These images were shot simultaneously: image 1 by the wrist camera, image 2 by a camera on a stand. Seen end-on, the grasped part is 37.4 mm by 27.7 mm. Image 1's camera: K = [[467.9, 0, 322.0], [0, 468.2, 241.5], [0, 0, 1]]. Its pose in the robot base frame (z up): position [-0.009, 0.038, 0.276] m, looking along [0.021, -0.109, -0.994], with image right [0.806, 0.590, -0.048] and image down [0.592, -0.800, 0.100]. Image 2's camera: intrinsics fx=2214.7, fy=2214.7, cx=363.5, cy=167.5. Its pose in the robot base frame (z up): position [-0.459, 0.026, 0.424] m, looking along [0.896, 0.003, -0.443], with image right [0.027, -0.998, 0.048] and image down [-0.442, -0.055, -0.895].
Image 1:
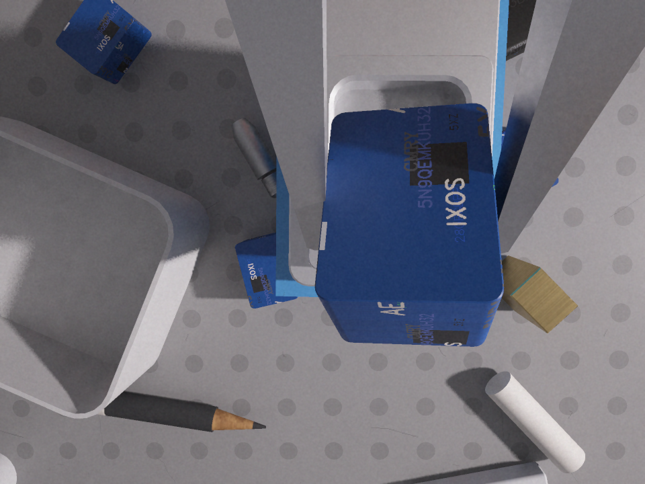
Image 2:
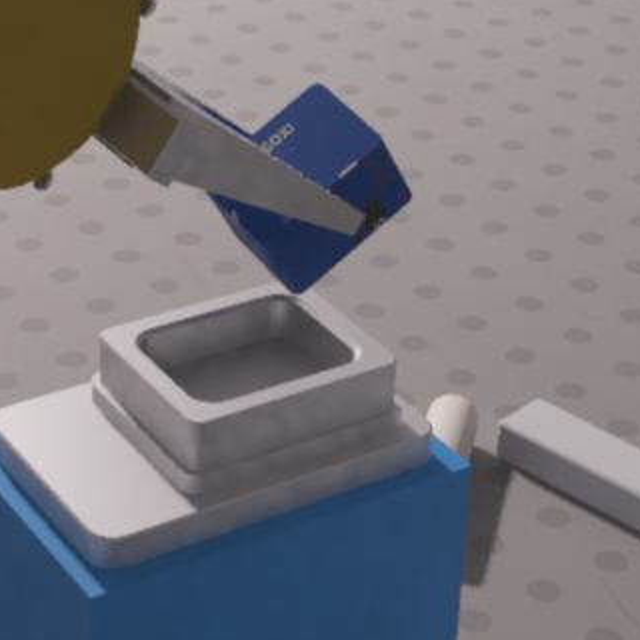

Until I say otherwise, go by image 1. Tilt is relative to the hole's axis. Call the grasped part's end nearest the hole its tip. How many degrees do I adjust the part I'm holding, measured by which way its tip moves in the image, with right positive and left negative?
-9°

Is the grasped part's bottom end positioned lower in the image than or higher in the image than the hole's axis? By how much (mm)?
Lower, 20 mm

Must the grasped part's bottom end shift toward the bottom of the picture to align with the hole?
No

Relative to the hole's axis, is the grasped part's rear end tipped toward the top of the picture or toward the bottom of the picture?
Up

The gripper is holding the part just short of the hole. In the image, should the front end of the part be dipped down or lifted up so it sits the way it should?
up
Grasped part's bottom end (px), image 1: (410, 255)
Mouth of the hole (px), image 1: (398, 165)
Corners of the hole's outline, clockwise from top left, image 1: (334, 79), (468, 79), (460, 250), (330, 247)
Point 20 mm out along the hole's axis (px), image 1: (408, 160)
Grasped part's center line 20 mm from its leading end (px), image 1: (407, 205)
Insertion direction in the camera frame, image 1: [0.05, -0.10, 0.99]
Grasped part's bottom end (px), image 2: (323, 216)
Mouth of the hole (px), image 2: (247, 346)
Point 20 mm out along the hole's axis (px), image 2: (249, 273)
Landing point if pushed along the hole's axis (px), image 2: (319, 325)
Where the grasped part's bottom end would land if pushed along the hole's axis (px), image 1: (395, 241)

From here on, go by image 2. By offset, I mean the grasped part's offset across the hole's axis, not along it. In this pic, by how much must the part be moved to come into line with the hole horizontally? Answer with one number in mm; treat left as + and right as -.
+17 mm

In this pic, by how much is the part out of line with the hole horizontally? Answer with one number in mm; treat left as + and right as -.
-17 mm

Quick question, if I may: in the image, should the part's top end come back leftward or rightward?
It should come back 21° rightward.

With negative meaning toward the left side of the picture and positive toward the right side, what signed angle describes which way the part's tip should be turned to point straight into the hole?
-21°
